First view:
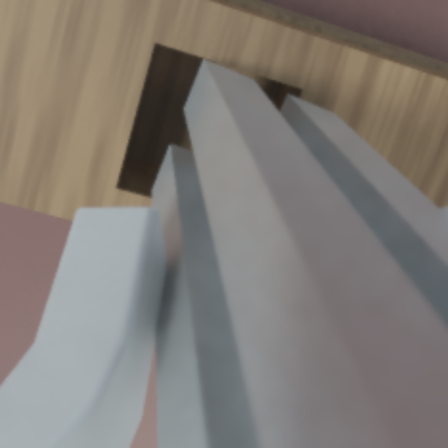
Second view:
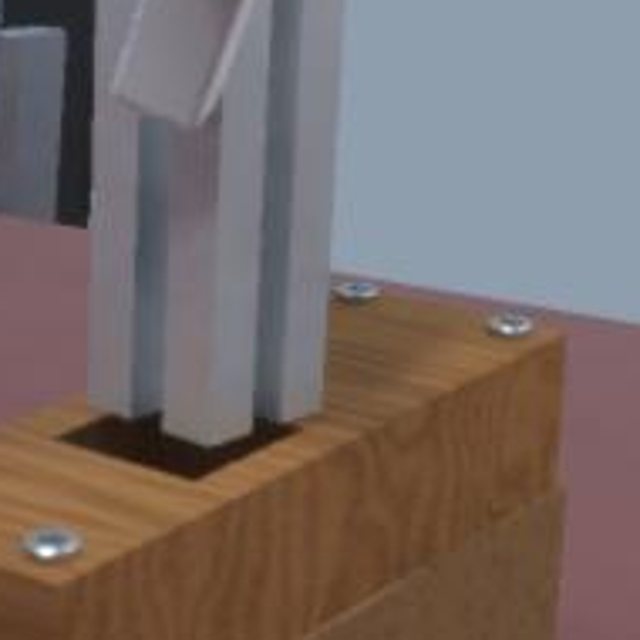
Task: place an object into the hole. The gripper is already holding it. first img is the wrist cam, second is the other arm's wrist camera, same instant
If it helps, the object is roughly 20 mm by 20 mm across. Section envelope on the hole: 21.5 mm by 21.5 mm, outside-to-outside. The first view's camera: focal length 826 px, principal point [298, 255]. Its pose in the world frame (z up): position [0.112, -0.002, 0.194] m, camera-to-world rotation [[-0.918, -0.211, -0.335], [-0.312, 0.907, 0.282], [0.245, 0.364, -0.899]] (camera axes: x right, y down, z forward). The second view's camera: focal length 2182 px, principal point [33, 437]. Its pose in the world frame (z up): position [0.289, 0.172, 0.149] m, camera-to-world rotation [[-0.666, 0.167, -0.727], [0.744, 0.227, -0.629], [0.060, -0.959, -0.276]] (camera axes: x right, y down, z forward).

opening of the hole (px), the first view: [208, 139]
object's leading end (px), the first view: [243, 151]
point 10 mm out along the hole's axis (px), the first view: [210, 154]
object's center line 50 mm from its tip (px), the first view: [306, 287]
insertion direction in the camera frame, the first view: [-0.13, -0.34, 0.93]
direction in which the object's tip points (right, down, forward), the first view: [-0.17, -0.35, 0.92]
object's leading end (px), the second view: [204, 407]
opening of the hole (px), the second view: [178, 434]
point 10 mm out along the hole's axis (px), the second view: [178, 355]
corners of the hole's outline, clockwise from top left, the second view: [51, 438], [164, 390], [304, 429], [193, 482]
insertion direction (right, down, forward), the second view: [0.02, 0.93, 0.36]
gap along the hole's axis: 2 mm
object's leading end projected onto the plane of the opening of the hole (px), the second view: [204, 422]
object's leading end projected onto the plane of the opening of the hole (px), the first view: [242, 149]

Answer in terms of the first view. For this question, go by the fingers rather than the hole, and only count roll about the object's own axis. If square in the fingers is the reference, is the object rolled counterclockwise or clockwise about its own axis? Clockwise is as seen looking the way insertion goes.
clockwise

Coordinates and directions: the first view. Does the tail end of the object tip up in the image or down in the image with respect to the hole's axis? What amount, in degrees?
down, 1°

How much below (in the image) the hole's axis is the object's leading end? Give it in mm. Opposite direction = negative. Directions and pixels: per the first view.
2

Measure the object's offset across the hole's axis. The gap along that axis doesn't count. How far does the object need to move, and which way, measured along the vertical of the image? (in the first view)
2 mm toward the top

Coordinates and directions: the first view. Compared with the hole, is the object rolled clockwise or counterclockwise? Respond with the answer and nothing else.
clockwise

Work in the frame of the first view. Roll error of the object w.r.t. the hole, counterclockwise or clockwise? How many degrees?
clockwise, 5°

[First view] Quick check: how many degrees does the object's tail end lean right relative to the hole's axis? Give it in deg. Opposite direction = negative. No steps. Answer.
2

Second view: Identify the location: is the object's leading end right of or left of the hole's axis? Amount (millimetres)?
right, 3 mm

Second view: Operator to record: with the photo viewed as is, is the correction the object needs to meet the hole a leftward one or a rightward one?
Leftward
